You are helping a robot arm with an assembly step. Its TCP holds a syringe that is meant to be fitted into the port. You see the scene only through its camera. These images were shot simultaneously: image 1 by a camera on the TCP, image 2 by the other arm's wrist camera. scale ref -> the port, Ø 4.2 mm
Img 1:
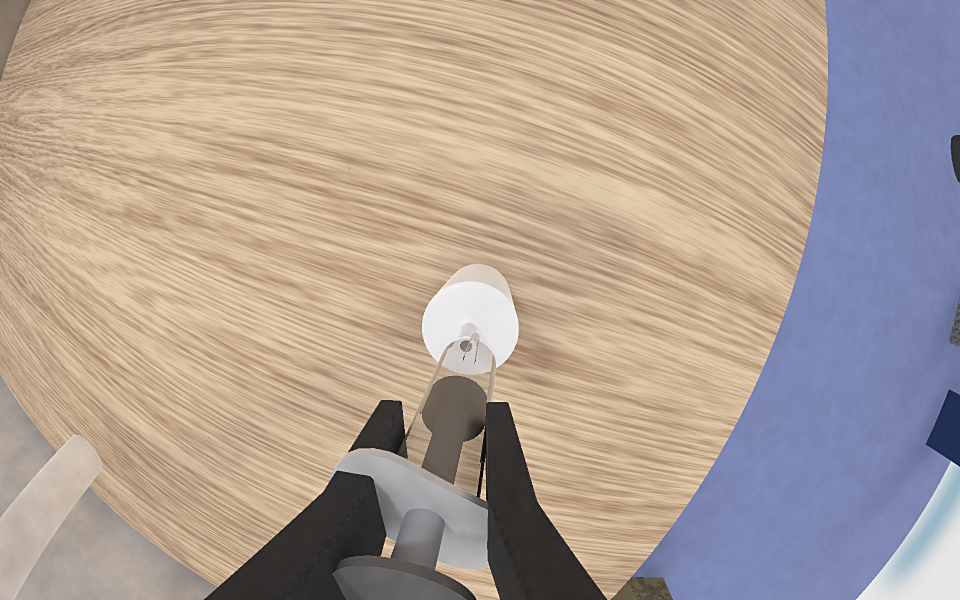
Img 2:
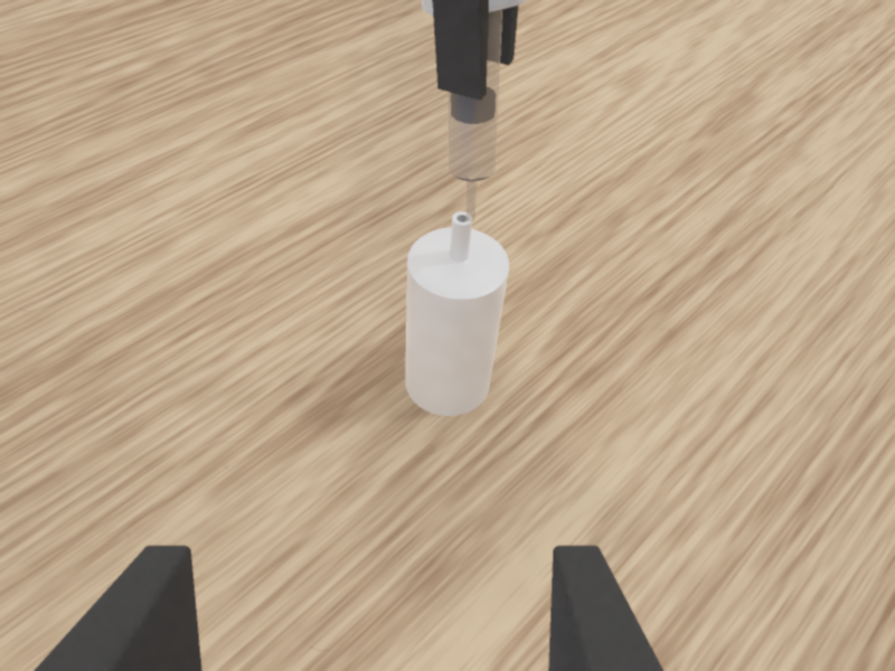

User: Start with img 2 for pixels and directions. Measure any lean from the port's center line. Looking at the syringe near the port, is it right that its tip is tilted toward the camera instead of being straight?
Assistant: Yes
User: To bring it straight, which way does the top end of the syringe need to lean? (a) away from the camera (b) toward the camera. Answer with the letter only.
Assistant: b
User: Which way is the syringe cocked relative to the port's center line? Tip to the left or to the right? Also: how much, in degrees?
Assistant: 4 degrees right
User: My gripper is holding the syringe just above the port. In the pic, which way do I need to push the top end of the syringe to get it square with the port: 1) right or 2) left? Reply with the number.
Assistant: 1
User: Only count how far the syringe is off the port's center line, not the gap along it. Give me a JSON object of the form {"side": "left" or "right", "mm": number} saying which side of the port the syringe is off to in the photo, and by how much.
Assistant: {"side": "right", "mm": 2.9}
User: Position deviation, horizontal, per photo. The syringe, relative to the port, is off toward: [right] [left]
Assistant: Right
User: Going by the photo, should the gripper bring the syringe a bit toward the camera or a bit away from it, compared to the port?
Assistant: A bit away from the camera, 4.8 mm.
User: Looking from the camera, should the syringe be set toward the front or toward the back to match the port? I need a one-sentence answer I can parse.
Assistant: It should be set toward the back.
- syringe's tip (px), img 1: (475, 337)
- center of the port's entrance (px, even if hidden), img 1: (466, 346)
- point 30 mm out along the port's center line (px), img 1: (458, 380)
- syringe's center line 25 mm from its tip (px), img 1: (465, 372)
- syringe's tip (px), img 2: (470, 219)
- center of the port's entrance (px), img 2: (462, 218)
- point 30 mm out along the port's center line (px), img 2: (468, 148)
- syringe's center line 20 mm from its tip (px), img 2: (471, 169)
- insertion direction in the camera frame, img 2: [-0.05, 0.64, 0.77]
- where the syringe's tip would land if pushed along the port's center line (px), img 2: (469, 228)
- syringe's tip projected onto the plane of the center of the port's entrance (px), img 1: (476, 333)
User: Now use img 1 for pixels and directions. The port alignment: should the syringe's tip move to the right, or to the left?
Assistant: left
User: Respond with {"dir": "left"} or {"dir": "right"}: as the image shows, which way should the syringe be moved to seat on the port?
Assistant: {"dir": "left"}
